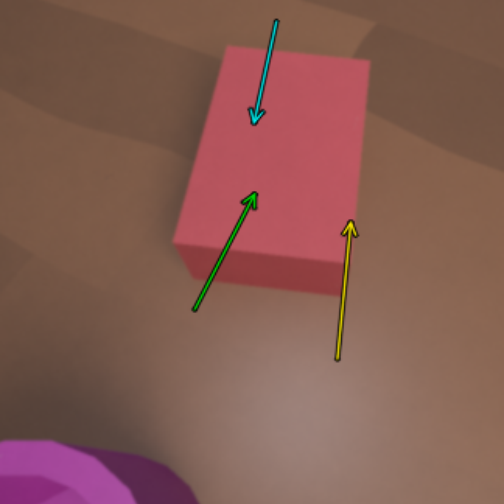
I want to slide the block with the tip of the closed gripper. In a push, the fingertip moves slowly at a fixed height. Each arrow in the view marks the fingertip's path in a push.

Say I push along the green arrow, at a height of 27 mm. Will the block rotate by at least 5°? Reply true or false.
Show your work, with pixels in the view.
The push goes from (194, 309) to (254, 194).
In the view, it goes mostly up.
The center of mass is at (283, 167). Projected to the push's height, it's at (282, 150).
The push's line passes through the center of mass.
Pushing up, through the center of mass, slides it with almost no turn.
Answer: false
